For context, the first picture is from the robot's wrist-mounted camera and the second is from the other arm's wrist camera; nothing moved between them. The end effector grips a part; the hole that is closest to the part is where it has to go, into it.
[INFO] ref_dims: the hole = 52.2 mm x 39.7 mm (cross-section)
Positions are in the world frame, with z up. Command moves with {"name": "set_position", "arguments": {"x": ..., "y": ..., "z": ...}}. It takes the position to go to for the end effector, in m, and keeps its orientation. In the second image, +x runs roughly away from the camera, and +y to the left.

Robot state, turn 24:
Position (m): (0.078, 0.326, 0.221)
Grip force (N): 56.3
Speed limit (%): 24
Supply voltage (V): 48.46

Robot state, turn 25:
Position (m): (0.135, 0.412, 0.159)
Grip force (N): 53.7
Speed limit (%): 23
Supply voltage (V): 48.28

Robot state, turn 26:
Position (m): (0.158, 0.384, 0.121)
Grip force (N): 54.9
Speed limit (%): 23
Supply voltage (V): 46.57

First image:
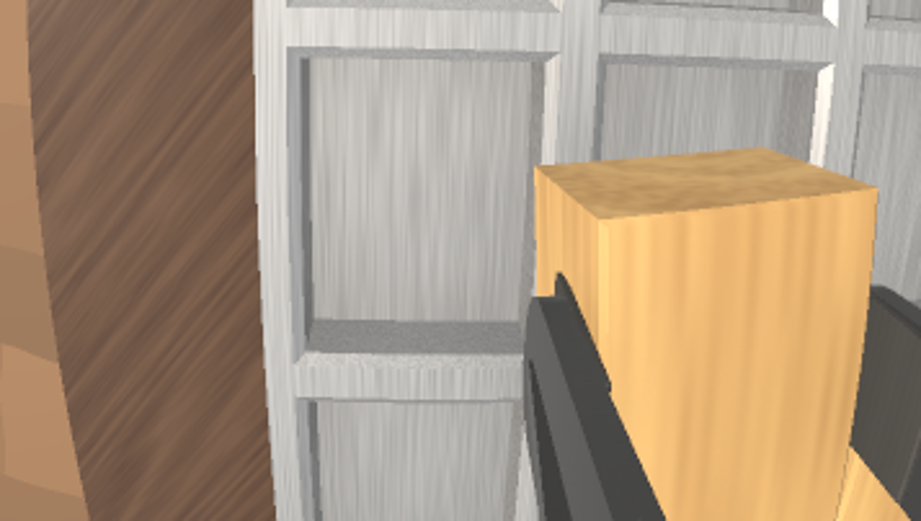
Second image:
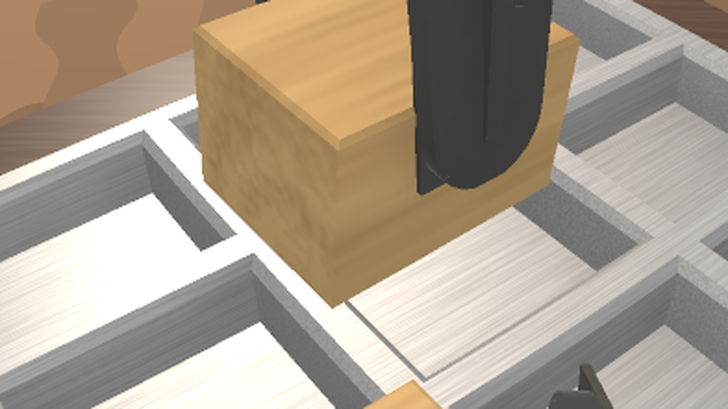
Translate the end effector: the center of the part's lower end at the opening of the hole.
{"name": "set_position", "arguments": {"x": 0.156, "y": 0.367, "z": 0.110}}
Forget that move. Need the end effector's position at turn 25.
(0.135, 0.412, 0.159)
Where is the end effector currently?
(0.158, 0.384, 0.121)
